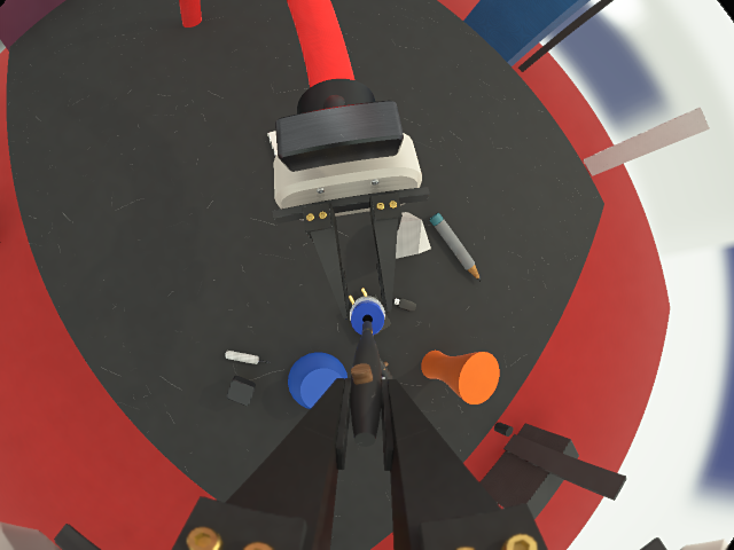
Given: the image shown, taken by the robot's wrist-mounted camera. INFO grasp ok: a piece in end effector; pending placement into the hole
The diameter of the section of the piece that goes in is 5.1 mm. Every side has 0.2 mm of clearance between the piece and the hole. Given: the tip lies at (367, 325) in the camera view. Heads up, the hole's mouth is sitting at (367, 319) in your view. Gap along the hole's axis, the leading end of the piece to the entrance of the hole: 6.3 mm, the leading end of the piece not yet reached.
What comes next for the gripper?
Swing the piece's back end 12° up in the image, pivoting on its tip. Shift the piece 2.1 mm up in the image. Then guide it straight in.
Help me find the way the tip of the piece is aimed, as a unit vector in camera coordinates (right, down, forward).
[0.03, -0.21, 0.98]
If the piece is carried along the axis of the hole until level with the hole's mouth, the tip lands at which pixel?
(367, 323)
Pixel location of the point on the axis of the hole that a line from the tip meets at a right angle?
(367, 321)
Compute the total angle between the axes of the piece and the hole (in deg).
12
